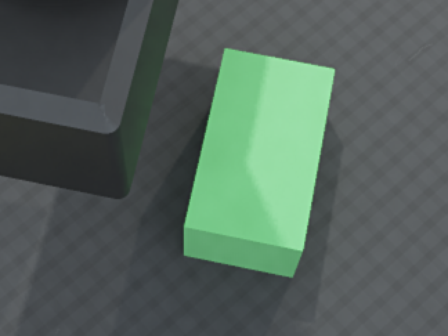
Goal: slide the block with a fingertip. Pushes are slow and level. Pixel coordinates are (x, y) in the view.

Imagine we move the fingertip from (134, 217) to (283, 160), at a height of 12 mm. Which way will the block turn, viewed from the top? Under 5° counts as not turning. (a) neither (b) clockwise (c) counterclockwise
c
